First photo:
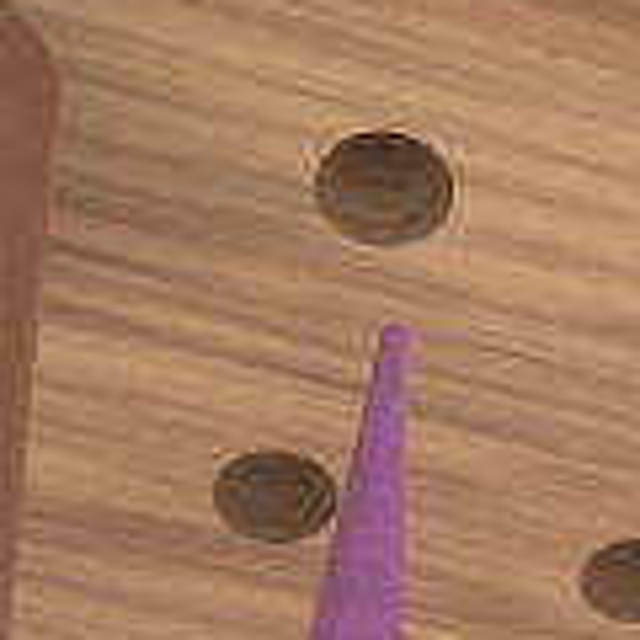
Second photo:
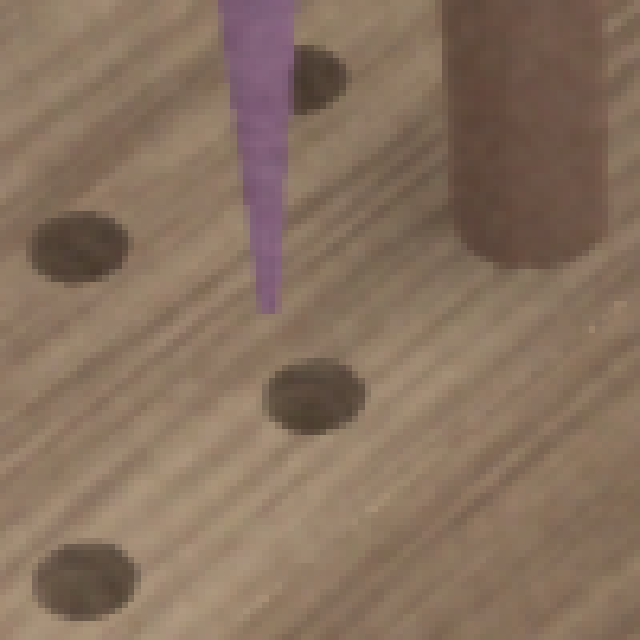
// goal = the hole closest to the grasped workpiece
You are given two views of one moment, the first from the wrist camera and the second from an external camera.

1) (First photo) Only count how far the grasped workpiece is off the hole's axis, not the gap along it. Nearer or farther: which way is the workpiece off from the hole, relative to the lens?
Farther
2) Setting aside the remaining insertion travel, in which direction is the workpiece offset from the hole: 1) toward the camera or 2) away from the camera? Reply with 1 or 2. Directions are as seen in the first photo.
2
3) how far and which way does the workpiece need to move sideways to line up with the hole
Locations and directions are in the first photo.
0.6 mm left
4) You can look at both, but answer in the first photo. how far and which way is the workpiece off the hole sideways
0.6 mm right
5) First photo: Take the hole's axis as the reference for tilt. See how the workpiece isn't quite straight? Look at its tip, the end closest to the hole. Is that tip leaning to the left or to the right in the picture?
Right
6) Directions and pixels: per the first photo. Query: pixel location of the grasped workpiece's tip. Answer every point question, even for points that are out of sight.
[394, 333]
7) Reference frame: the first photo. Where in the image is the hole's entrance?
[384, 190]
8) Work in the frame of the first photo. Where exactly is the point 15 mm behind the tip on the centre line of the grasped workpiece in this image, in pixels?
[375, 485]
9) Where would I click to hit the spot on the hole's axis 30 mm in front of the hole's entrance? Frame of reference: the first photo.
[385, 490]
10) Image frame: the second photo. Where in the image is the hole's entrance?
[313, 396]
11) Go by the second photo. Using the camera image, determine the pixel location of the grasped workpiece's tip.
[268, 308]
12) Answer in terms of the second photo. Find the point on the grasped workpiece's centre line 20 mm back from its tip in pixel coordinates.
[262, 137]
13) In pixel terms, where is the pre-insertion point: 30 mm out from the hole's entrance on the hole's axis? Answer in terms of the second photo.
[293, 162]
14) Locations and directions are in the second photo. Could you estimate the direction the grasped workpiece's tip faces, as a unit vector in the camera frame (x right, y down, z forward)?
[-0.04, 0.68, 0.74]
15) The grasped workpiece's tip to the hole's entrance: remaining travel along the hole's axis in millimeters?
10.7 mm
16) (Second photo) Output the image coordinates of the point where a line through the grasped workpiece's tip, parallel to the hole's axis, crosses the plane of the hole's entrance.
[276, 389]
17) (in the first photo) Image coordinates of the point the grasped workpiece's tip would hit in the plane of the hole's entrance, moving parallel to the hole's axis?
[393, 232]
